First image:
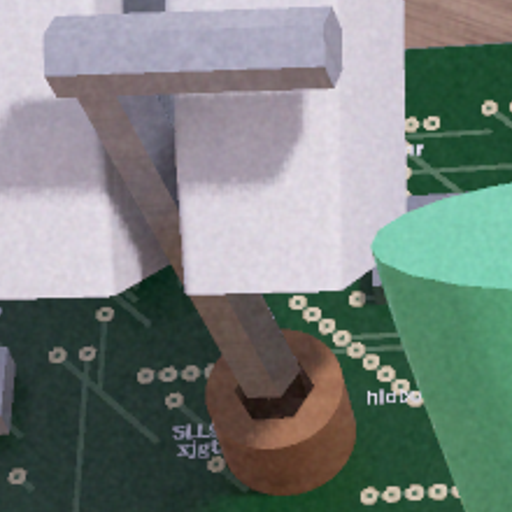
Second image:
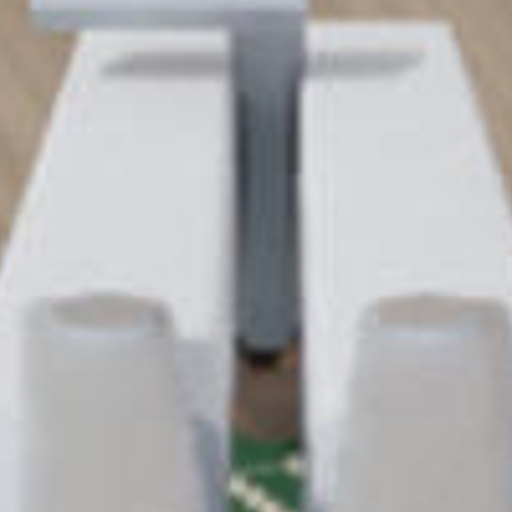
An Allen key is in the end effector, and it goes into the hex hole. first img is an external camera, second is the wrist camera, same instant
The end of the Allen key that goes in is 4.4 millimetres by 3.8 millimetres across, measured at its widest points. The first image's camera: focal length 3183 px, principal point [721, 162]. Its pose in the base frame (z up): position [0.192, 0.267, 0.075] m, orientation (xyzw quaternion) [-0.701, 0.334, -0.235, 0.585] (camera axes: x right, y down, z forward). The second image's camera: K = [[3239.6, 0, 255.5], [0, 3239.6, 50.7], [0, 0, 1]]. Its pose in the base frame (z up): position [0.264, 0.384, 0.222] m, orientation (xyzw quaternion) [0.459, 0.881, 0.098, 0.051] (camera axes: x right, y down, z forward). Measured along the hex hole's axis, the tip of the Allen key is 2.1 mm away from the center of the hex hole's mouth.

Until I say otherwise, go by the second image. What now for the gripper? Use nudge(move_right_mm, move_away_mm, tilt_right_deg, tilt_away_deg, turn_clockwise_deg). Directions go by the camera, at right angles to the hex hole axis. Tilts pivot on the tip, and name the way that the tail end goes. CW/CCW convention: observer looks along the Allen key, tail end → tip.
nudge(-0.1, 0.0, -5, -2, -5)
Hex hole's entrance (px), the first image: [274, 388]
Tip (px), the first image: [268, 372]
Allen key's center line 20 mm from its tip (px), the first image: [182, 215]
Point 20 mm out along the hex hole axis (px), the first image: [221, 217]
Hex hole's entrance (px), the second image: [269, 339]
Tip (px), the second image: [267, 325]
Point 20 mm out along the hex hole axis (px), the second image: [240, 192]
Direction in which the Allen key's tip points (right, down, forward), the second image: [0.00, 0.56, 0.83]
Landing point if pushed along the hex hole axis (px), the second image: [269, 339]
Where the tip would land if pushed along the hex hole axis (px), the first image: [273, 388]
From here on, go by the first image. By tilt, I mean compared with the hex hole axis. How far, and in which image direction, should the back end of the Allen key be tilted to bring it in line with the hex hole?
6° to the right
